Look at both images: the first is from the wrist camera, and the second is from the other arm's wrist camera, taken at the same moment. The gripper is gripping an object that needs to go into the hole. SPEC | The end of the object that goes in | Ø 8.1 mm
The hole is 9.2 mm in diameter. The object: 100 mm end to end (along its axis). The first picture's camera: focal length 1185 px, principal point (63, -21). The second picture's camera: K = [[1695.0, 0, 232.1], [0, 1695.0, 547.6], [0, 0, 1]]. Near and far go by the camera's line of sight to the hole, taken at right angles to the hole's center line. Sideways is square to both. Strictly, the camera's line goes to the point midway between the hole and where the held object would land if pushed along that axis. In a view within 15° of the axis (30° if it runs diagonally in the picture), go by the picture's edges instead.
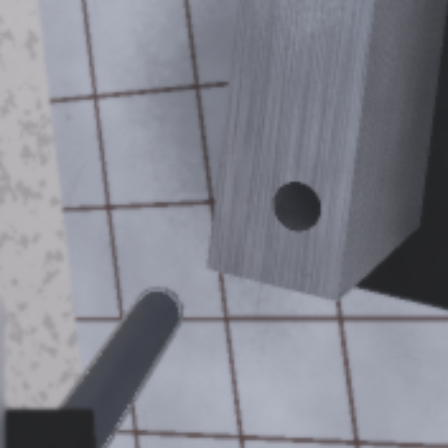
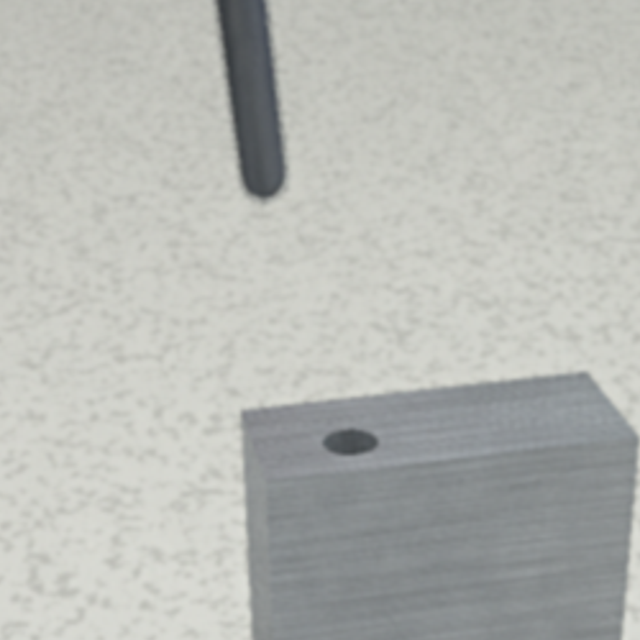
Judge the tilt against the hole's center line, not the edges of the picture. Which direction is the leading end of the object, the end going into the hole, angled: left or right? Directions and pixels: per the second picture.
right
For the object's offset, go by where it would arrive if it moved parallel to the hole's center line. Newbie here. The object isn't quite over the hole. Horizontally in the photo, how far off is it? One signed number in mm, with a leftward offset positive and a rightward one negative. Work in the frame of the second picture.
+12.4 mm
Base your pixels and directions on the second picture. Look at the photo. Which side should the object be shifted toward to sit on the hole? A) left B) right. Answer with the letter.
B
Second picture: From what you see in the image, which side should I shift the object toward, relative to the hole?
The right
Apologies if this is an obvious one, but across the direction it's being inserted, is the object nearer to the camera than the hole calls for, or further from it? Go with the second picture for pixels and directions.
further
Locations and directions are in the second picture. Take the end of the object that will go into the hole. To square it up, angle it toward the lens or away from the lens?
Toward the lens
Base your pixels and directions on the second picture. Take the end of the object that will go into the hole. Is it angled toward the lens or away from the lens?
Away from the lens
